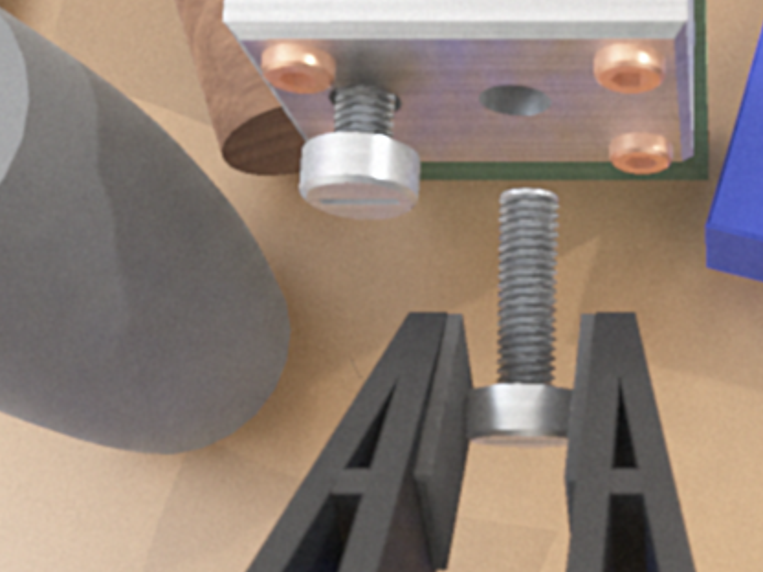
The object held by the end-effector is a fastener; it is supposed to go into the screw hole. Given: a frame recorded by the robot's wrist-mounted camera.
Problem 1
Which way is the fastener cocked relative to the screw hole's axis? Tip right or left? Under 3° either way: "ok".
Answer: ok
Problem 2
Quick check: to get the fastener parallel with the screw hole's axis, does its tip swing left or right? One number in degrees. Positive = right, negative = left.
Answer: 1
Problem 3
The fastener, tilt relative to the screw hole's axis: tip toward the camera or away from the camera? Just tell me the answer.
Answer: toward
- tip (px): (529, 196)
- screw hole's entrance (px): (515, 100)
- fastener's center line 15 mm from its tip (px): (526, 344)
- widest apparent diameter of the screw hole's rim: 73 px
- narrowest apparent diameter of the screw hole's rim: 31 px
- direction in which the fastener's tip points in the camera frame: [0.00, -0.99, 0.15]
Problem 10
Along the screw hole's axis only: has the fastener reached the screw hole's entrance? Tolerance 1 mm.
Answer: no
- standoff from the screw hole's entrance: 10.0 mm
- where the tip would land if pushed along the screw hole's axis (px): (532, 104)
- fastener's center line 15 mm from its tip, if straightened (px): (524, 341)
